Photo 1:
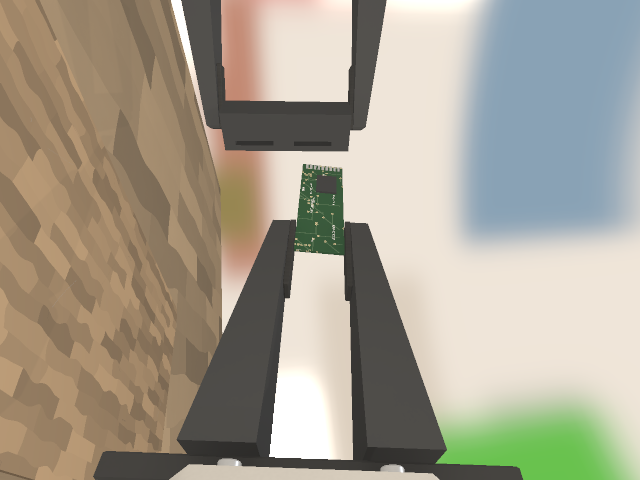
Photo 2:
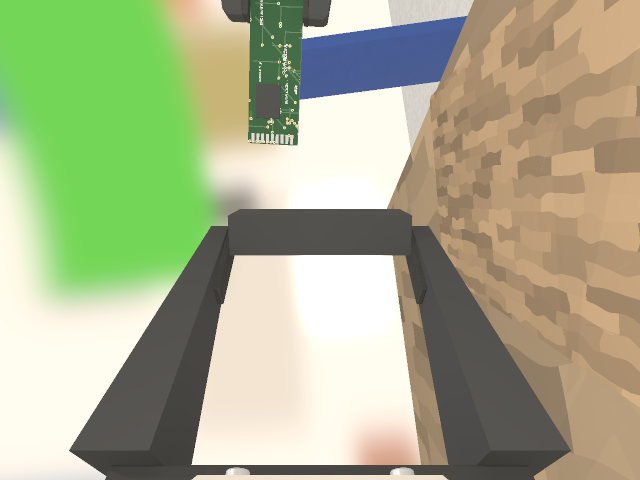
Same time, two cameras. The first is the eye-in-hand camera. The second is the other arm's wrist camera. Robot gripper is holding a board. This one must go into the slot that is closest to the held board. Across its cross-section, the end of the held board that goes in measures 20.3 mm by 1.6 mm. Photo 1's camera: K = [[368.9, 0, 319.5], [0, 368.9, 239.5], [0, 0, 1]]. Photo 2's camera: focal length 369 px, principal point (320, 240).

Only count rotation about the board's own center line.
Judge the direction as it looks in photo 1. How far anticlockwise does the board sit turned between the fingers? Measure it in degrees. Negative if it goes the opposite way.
-4

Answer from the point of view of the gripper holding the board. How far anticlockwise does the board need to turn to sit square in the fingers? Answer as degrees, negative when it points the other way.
4

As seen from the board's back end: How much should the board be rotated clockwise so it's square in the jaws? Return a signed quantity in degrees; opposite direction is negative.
-4
